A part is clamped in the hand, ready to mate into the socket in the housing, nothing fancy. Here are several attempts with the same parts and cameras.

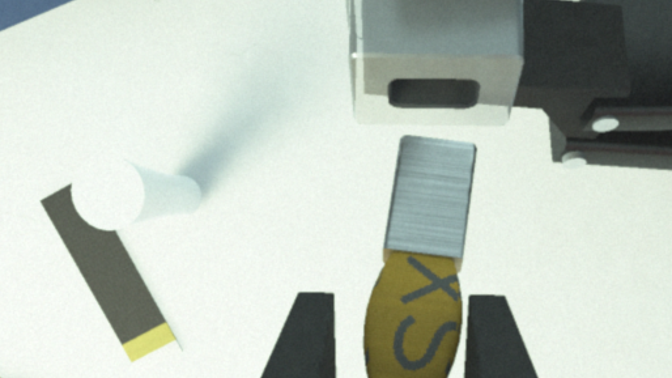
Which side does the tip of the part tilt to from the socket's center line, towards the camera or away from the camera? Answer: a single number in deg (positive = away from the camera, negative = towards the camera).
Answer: +2.3
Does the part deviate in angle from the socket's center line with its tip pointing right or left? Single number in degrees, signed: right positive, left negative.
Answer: +6.9
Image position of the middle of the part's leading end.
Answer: (438,148)
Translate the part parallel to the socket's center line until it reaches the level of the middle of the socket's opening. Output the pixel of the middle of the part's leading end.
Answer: (438,87)

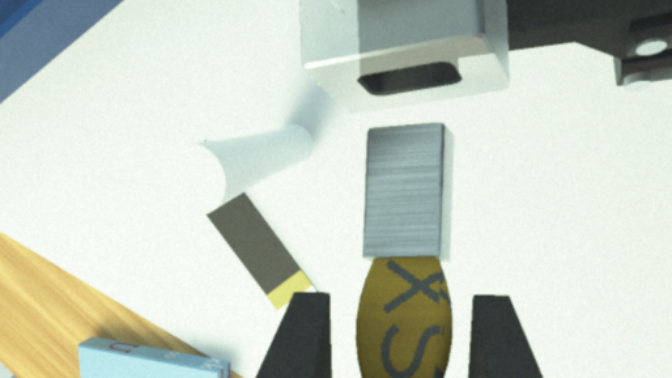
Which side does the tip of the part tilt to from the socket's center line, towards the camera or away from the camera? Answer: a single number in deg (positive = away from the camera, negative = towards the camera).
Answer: -1.7
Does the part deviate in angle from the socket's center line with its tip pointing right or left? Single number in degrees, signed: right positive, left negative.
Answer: +4.3
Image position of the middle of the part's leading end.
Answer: (410,130)
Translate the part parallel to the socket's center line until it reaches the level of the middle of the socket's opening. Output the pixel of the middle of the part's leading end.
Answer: (408,80)

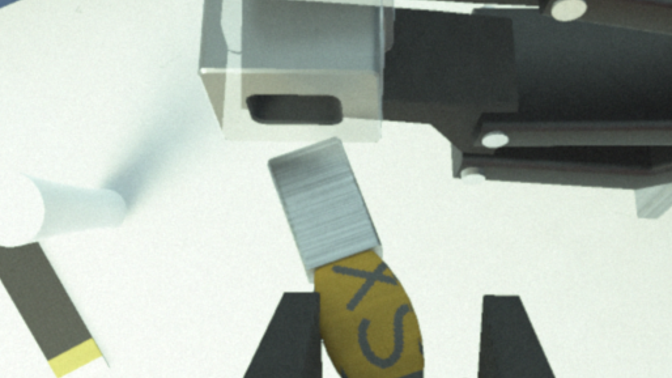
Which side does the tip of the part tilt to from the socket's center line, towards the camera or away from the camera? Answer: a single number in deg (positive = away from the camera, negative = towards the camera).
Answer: +3.5
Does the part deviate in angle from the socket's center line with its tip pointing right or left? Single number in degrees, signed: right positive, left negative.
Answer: -21.0
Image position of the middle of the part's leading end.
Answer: (304,156)
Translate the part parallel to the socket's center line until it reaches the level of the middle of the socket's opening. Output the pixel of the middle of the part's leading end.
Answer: (306,116)

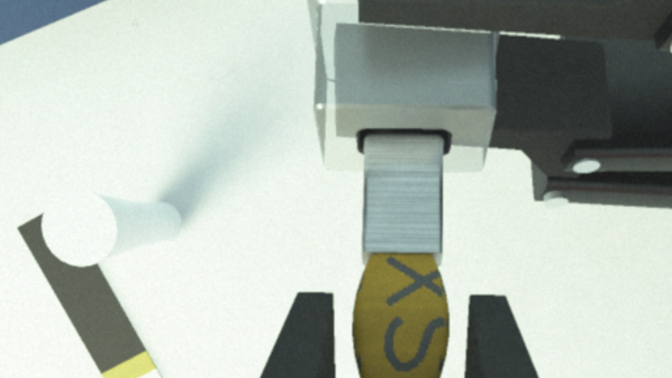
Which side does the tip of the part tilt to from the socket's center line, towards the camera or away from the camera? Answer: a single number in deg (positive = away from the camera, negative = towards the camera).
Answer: 0.0
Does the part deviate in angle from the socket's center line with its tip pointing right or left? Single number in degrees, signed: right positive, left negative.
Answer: 0.0
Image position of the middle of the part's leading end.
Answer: (403,143)
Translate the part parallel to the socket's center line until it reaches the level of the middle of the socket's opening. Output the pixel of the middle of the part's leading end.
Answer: (403,142)

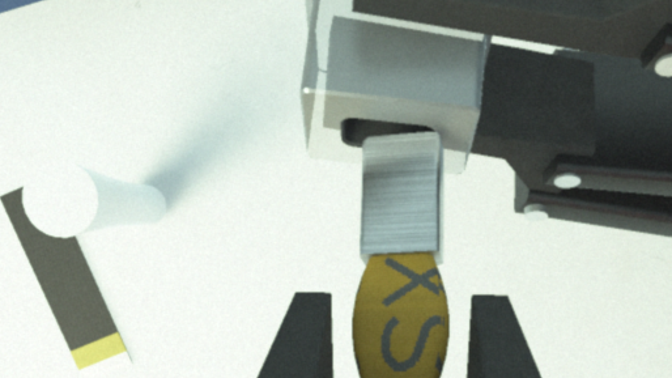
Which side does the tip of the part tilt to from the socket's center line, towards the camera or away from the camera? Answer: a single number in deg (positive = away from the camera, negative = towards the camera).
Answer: -1.1
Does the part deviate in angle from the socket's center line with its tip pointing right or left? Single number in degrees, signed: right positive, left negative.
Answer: -4.7
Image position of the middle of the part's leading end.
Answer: (403,143)
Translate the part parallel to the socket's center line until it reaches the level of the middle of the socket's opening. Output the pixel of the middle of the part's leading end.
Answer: (404,135)

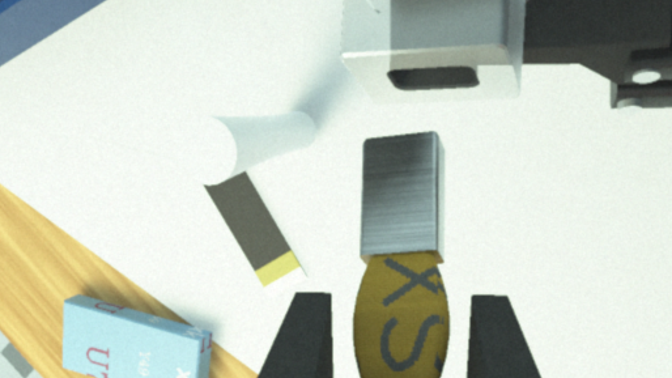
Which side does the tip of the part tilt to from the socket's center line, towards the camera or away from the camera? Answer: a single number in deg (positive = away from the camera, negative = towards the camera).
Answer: +9.5
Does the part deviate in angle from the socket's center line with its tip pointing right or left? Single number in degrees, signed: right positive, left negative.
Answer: -2.4
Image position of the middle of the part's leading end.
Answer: (404,143)
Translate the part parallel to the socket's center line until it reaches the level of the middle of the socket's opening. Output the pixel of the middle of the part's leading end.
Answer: (409,58)

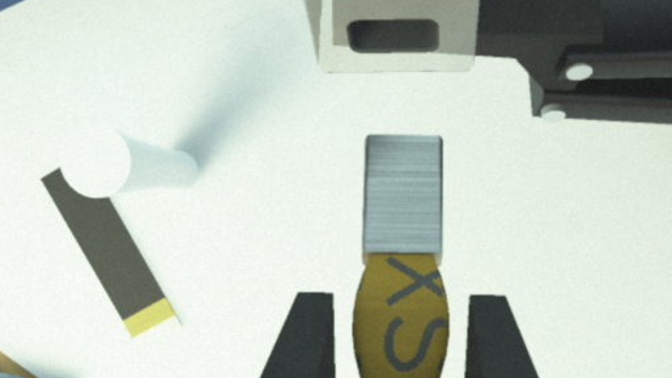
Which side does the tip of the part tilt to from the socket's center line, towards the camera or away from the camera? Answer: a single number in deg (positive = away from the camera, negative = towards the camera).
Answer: 0.0
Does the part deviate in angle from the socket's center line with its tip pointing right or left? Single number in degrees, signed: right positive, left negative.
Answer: 0.0
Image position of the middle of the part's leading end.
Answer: (403,143)
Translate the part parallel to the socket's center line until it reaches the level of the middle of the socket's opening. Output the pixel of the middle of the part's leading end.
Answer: (405,36)

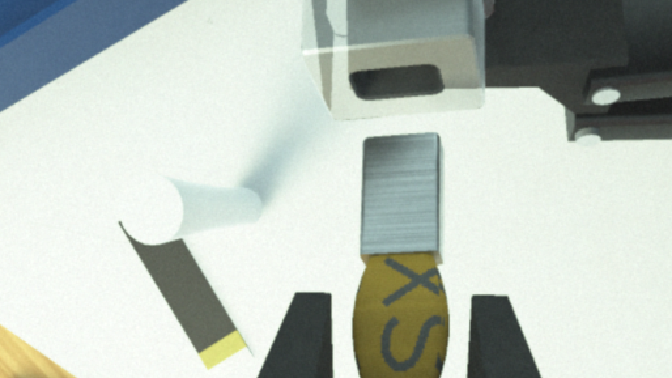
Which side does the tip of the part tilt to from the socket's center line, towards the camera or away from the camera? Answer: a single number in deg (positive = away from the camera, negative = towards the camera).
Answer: 0.0
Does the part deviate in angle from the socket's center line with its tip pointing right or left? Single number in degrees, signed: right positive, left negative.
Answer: 0.0
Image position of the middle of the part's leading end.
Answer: (403,143)
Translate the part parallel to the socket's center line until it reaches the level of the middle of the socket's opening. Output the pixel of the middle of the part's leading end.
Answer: (404,79)
